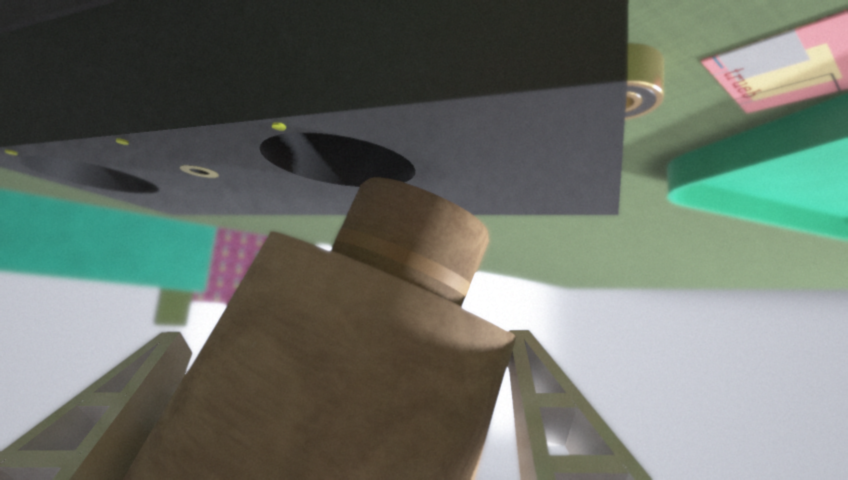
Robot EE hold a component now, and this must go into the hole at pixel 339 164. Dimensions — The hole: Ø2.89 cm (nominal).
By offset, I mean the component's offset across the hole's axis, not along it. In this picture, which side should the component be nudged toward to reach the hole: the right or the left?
It should be nudged toward the left.
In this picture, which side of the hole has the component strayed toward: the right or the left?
It has strayed toward the right.
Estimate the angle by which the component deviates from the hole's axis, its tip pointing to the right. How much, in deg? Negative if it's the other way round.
17
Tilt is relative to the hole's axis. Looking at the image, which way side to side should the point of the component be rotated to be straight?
Left
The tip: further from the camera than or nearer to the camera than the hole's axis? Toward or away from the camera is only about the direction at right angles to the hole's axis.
Nearer
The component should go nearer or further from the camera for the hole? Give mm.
Further, 3 mm.
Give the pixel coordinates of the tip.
(426, 209)
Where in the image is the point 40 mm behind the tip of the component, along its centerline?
(333, 423)
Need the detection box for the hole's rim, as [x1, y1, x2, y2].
[259, 132, 415, 187]
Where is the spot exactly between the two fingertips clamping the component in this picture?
(344, 341)
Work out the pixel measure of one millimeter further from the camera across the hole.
1.8
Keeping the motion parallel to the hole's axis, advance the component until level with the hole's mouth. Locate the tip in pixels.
(430, 170)
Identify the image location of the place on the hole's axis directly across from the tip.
(334, 202)
